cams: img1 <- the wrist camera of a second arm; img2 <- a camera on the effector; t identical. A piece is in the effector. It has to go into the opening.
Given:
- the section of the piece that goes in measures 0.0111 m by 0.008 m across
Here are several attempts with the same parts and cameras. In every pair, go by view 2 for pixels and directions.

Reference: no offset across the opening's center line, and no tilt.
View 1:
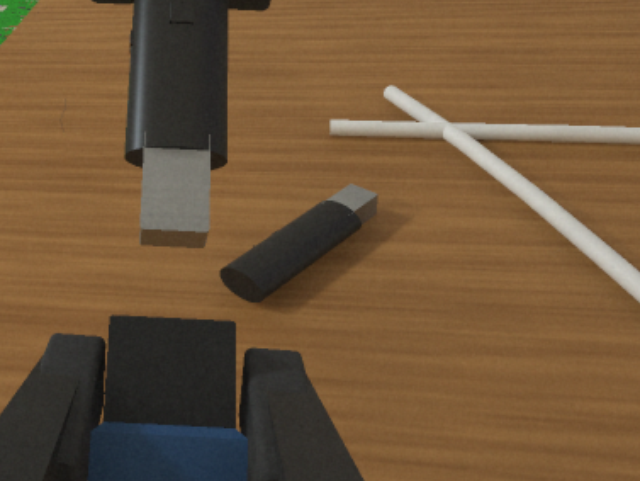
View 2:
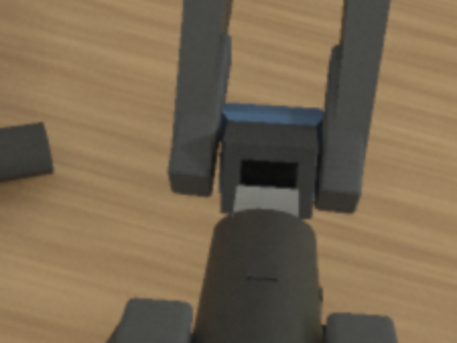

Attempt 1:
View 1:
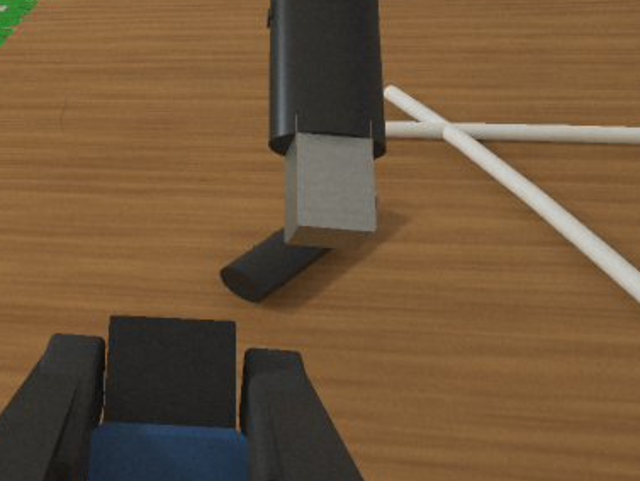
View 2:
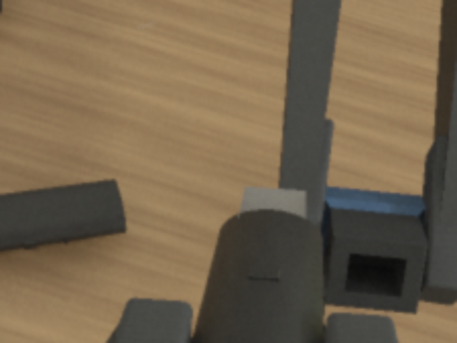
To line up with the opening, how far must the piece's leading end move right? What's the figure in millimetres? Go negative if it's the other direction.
+18.0

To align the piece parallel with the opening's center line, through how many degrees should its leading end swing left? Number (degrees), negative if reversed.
+1
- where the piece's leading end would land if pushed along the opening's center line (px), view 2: (274, 189)

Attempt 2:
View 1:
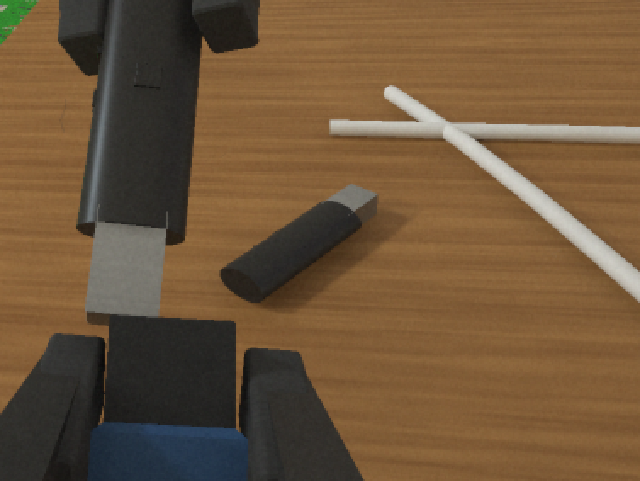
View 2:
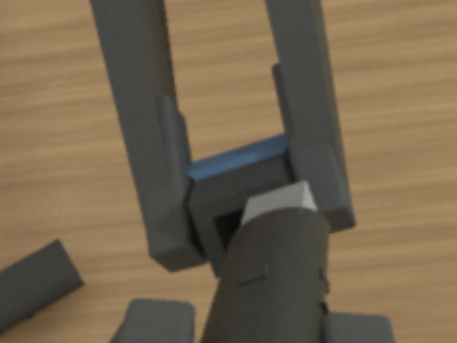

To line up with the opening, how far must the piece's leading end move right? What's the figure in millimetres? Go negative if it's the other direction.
-6.4

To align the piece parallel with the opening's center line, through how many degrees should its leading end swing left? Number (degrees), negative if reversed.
+3
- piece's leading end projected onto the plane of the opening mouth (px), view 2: (284, 207)

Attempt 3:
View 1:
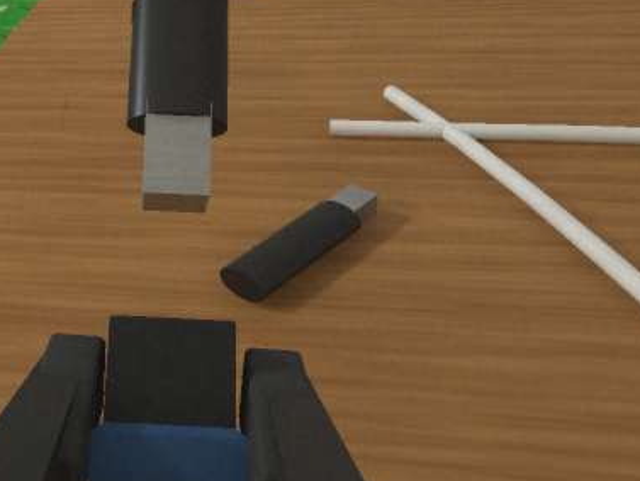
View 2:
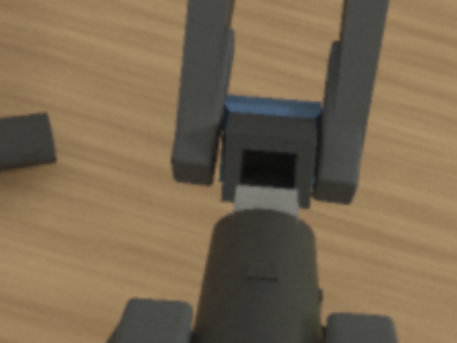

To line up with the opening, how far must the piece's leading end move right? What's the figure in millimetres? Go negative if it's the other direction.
+0.1

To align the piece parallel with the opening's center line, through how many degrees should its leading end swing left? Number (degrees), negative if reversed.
0
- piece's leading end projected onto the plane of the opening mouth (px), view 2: (267, 170)

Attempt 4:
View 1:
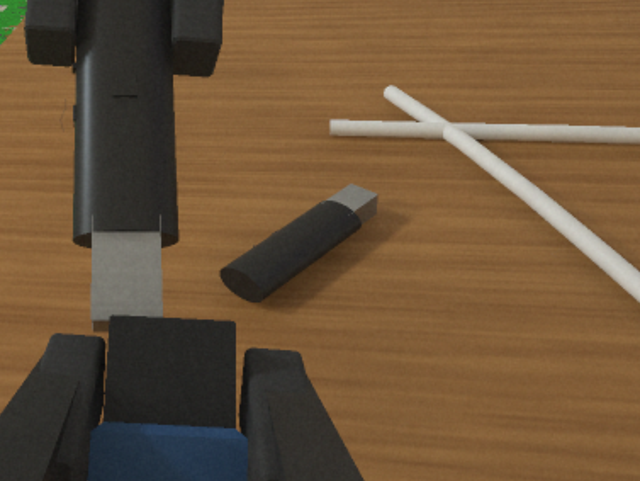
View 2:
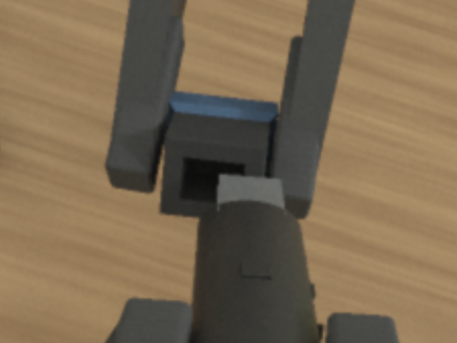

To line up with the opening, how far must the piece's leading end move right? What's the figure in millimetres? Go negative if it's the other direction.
-7.0

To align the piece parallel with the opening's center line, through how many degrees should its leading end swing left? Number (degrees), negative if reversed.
-4
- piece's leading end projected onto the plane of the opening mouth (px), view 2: (248, 194)

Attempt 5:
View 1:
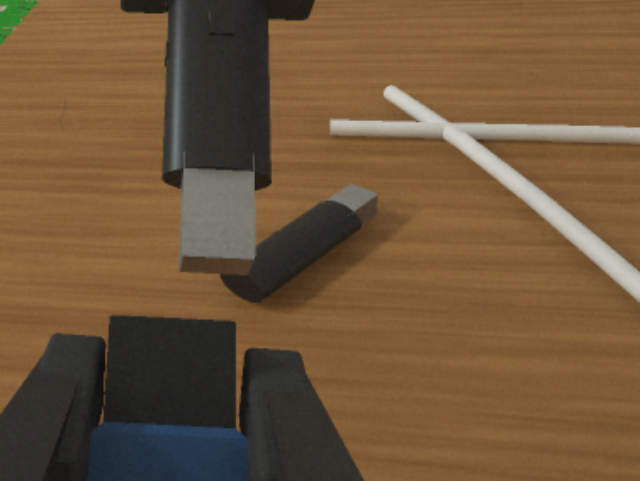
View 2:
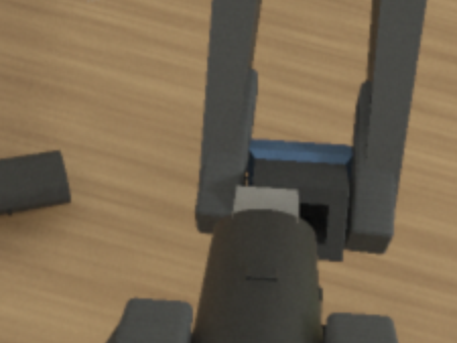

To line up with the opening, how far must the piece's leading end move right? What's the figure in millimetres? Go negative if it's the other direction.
+6.1

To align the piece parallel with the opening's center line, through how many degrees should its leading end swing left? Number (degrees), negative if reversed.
0
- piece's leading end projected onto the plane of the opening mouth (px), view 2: (267, 191)
